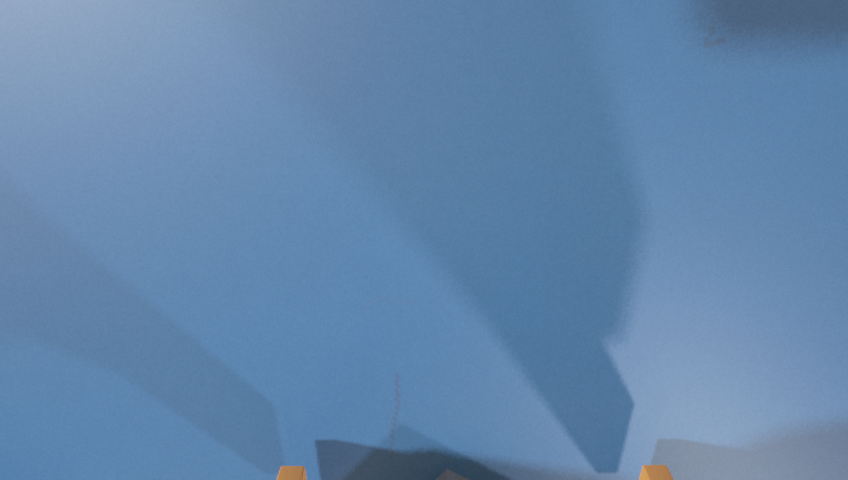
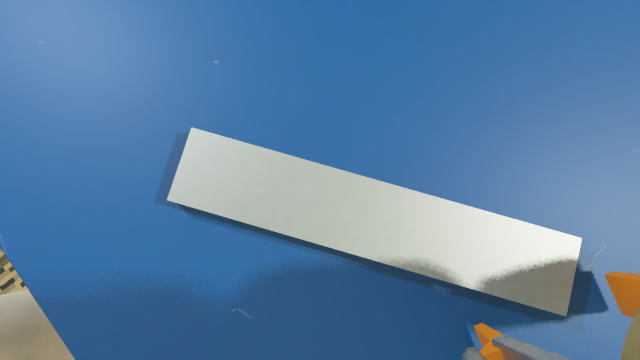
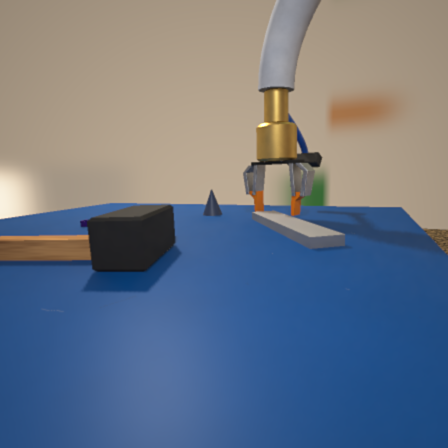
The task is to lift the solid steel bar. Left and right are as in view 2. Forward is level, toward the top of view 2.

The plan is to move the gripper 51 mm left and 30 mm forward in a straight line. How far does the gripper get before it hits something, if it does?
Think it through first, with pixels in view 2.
Path of the gripper's tip: [552, 318] to [453, 260]
Height above the table: 8 mm to 8 mm
After 19 mm, a finger hits the solid steel bar at [572, 256].
Answer: About 19 mm
